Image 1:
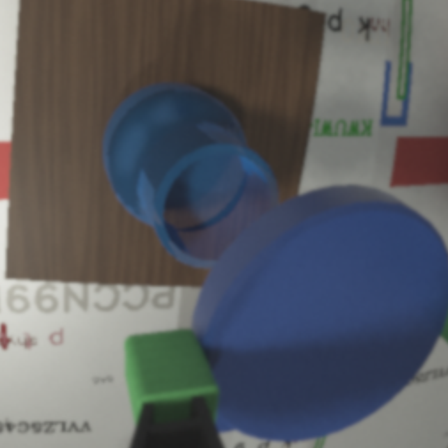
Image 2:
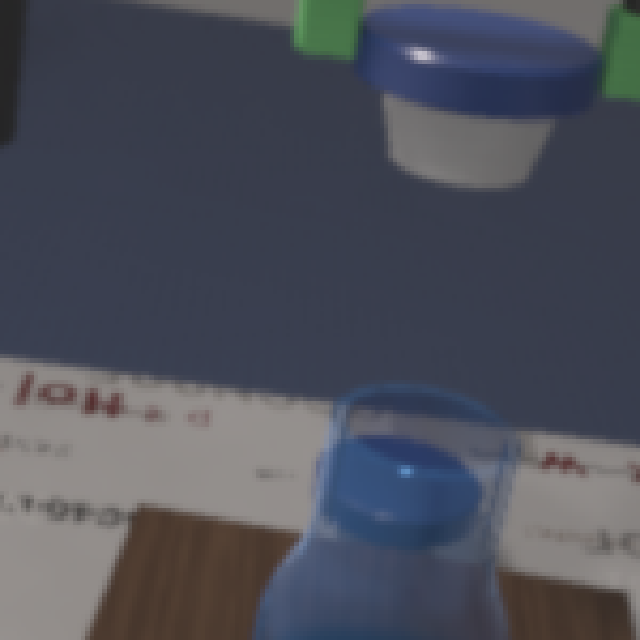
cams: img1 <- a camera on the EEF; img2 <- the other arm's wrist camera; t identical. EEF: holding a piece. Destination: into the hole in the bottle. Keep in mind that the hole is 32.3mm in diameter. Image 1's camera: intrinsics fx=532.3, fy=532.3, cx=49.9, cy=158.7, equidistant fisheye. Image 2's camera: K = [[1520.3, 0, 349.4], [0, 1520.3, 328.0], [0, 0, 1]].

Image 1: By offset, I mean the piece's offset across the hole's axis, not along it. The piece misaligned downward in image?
No
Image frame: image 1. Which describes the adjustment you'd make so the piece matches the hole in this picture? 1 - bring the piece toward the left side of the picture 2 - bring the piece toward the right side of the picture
2
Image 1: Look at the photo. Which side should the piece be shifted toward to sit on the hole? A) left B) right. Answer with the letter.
B
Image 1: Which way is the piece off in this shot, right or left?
It's off to the left.
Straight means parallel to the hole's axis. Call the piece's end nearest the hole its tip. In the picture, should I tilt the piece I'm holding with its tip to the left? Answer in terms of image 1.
Yes
